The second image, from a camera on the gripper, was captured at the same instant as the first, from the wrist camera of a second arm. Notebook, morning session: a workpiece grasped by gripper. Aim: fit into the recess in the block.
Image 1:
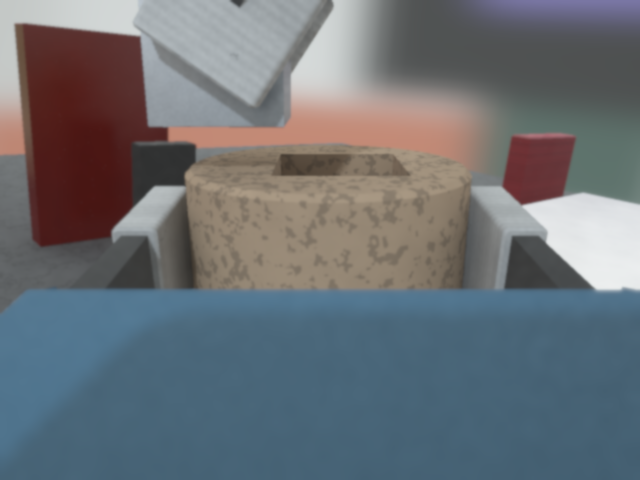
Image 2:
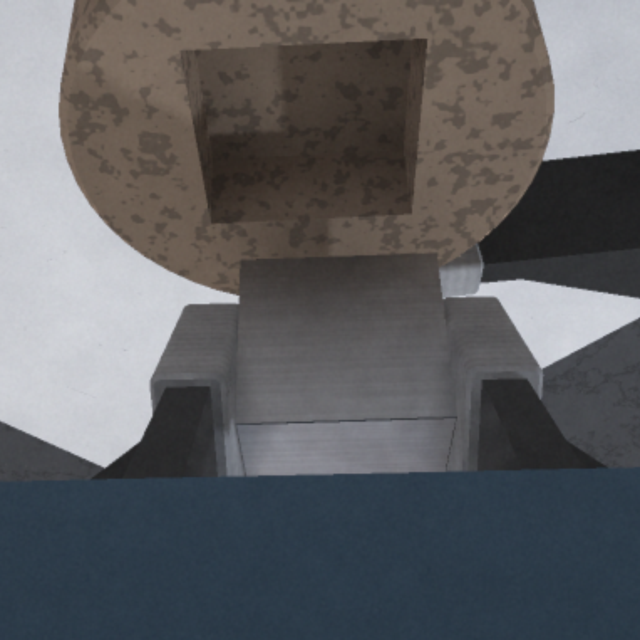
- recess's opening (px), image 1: (338, 163)
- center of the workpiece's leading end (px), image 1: (227, 121)
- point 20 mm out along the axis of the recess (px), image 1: (339, 68)
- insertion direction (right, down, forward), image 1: [0.00, 0.95, 0.31]
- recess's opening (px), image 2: (307, 141)
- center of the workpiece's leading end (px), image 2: (338, 316)
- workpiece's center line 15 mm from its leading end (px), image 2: (342, 407)
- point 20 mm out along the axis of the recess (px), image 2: (314, 265)
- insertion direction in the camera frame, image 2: [-0.04, -0.85, 0.53]
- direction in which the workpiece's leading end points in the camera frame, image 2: [-0.02, -0.84, 0.53]
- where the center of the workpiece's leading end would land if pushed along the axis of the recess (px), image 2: (335, 264)
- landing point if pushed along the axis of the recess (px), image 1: (229, 166)

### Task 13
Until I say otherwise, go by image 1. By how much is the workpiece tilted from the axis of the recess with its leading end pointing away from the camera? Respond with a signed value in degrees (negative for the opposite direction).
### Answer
-1

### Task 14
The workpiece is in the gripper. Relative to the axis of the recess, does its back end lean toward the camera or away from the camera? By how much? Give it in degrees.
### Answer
1° away

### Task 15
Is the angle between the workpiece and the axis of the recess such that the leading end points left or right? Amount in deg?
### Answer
0°

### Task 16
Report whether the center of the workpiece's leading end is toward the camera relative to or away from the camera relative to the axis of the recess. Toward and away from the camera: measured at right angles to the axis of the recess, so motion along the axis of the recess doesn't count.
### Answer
toward

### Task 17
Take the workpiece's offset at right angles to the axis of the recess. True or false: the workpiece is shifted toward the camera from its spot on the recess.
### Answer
True

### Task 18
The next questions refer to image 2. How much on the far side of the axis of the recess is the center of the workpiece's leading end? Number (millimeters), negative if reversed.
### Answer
23.5

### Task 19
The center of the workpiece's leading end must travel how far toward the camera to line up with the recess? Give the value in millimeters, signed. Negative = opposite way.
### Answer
23.5
